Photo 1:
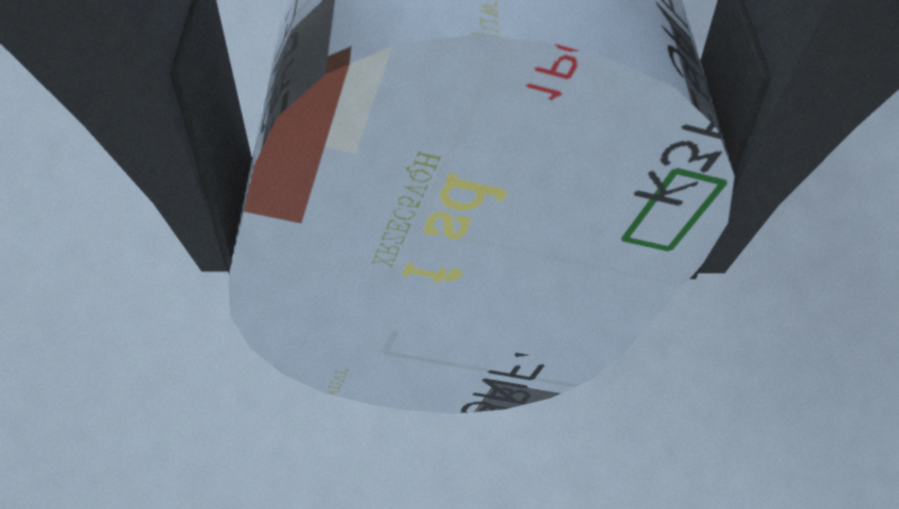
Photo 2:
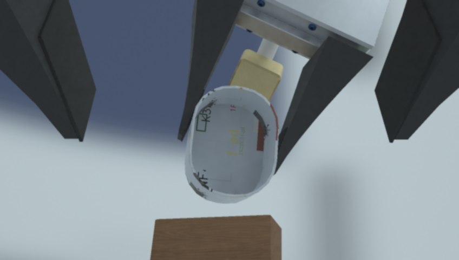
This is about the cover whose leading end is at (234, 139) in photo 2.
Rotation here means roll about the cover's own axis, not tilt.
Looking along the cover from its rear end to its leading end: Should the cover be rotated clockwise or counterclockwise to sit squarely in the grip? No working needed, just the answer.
Counterclockwise

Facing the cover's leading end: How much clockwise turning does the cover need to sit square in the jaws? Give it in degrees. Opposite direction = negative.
+18

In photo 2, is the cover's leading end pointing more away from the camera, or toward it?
Toward
